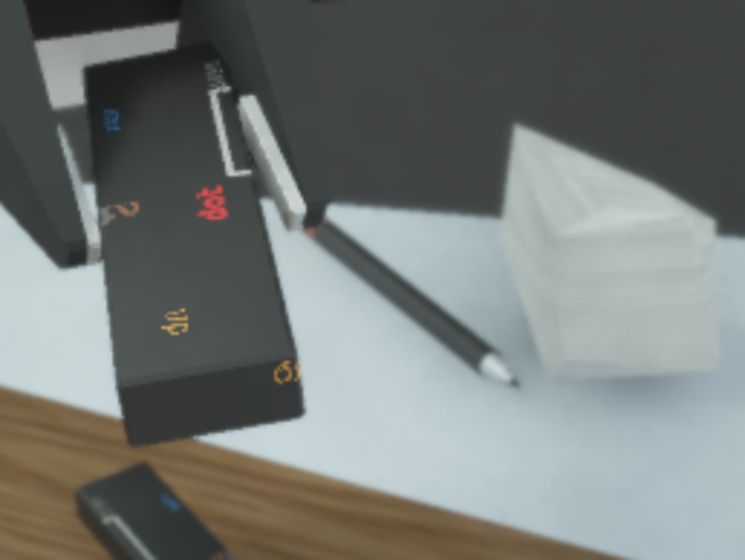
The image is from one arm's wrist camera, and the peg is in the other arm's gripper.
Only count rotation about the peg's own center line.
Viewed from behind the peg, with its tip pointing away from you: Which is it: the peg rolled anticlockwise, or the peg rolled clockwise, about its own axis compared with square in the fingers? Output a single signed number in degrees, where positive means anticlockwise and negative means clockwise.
-10
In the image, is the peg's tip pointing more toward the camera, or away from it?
toward
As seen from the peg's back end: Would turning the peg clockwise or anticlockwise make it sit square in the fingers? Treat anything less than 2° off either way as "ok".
anticlockwise
